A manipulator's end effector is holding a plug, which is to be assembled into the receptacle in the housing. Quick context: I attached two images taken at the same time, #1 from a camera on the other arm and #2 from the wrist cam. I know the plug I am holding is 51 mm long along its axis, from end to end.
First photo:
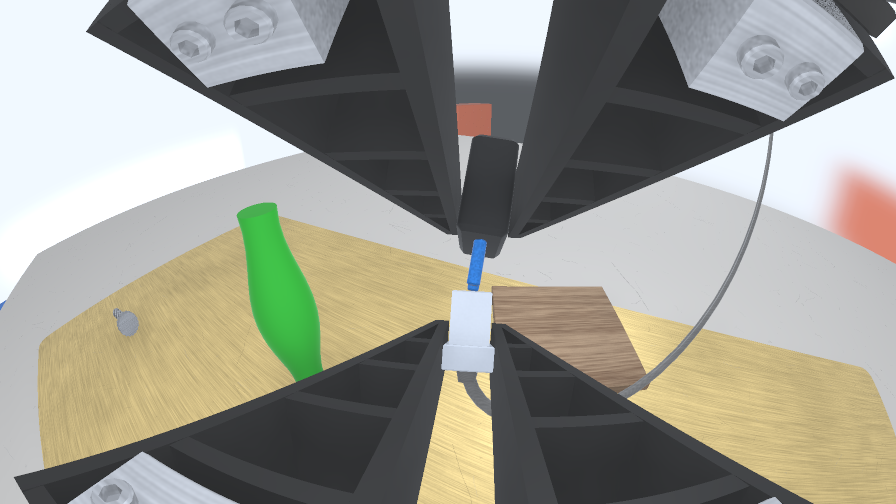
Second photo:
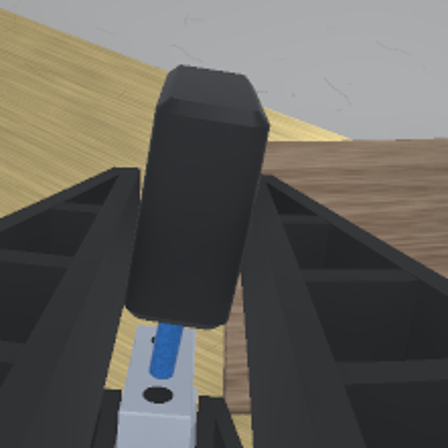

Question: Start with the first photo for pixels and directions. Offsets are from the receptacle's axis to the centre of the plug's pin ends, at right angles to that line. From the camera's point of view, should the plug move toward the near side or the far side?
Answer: Toward the near side.
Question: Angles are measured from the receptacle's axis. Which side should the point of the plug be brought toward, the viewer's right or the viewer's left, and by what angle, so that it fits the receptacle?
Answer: The viewer's right, 6.5°
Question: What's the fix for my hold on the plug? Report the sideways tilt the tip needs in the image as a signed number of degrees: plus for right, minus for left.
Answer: 6.5°
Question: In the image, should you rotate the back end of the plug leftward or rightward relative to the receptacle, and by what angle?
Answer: Leftward, 6.5°
